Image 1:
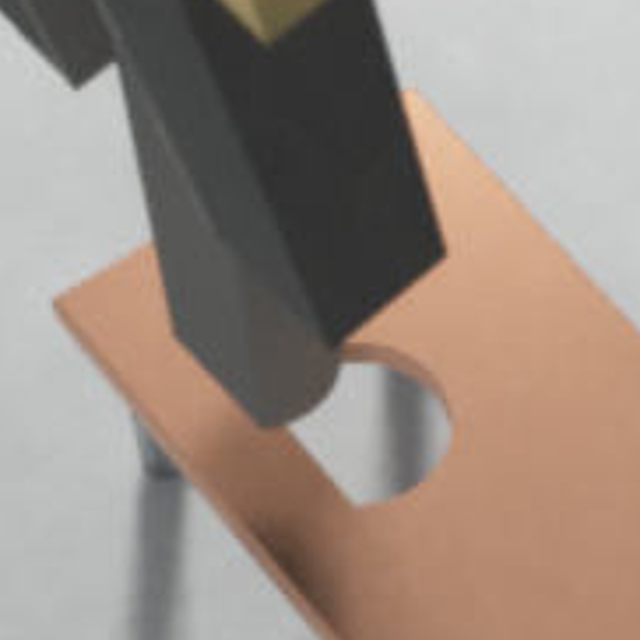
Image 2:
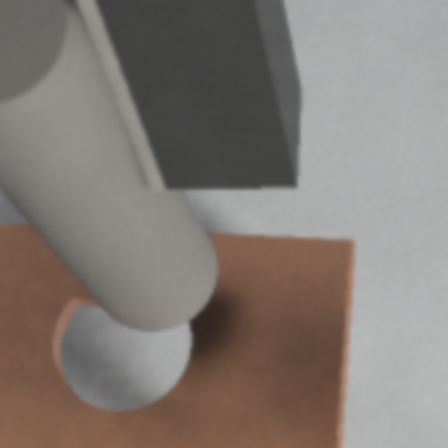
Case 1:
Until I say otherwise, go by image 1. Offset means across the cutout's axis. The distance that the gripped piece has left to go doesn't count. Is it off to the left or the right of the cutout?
left
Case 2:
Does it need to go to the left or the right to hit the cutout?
right
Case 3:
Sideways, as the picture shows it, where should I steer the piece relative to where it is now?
Further right
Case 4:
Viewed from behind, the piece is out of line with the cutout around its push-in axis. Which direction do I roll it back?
Clockwise
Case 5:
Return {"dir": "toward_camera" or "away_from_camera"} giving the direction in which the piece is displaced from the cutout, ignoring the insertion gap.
{"dir": "away_from_camera"}
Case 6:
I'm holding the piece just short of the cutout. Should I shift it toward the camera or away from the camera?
I should shift it toward the camera.
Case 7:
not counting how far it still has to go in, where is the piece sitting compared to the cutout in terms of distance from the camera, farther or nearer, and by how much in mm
farther, 1.4 mm
